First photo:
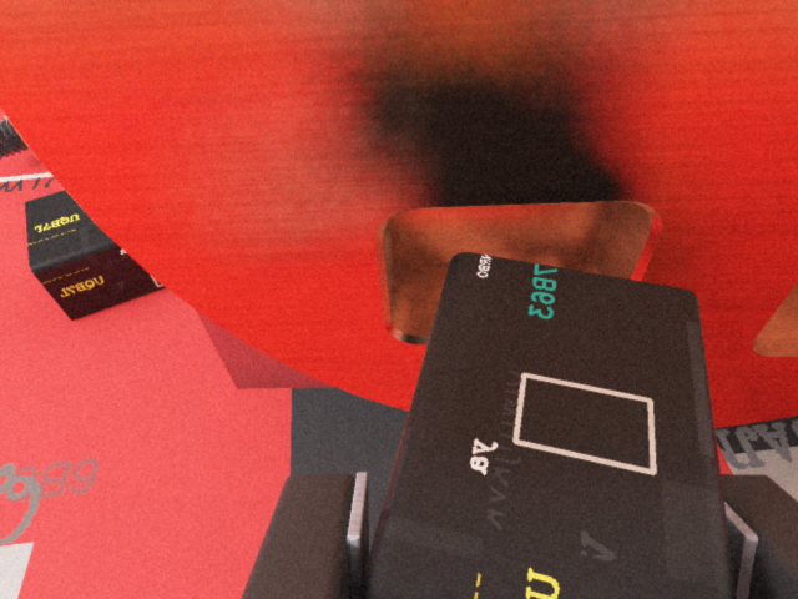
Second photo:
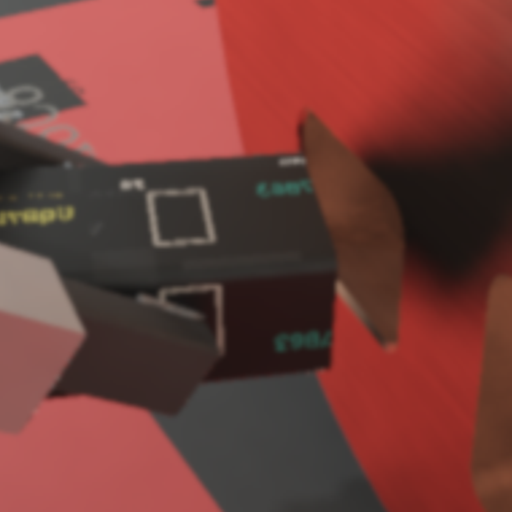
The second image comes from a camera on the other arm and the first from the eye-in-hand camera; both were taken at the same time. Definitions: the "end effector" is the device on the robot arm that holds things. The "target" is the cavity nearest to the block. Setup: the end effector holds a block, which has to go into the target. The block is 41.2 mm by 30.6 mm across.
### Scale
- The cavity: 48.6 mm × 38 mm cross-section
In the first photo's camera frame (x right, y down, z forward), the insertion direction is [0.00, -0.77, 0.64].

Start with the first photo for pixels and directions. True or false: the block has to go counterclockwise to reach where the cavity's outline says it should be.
True.
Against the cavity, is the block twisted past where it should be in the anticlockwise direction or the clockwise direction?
clockwise
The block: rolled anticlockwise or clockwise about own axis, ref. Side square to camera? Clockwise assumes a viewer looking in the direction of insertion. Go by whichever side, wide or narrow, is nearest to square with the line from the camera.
clockwise
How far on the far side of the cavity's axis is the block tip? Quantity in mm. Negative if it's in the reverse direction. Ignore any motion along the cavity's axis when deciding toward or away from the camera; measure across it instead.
2.1
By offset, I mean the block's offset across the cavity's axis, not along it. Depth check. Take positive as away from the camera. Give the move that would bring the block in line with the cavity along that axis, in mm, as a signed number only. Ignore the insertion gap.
-2.1
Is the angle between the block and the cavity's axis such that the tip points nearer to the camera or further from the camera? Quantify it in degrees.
further, 6 degrees
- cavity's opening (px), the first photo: [509, 283]
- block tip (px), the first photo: [554, 327]
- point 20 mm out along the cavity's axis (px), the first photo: [523, 369]
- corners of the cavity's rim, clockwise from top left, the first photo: [379, 215], [664, 205], [611, 337], [392, 342]
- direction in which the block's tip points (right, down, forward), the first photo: [0.25, -0.73, 0.64]
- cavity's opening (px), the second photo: [345, 228]
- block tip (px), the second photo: [315, 258]
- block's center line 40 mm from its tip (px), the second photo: [122, 274]
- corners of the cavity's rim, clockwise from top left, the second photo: [299, 102], [401, 210], [394, 359], [301, 242]
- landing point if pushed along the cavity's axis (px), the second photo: [360, 246]
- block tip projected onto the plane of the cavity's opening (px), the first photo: [545, 284]
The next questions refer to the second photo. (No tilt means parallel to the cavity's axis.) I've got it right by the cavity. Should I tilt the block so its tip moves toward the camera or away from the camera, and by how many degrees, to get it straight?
Tip away from the camera, 10°
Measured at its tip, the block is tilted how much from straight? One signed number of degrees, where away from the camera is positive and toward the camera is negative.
-10°
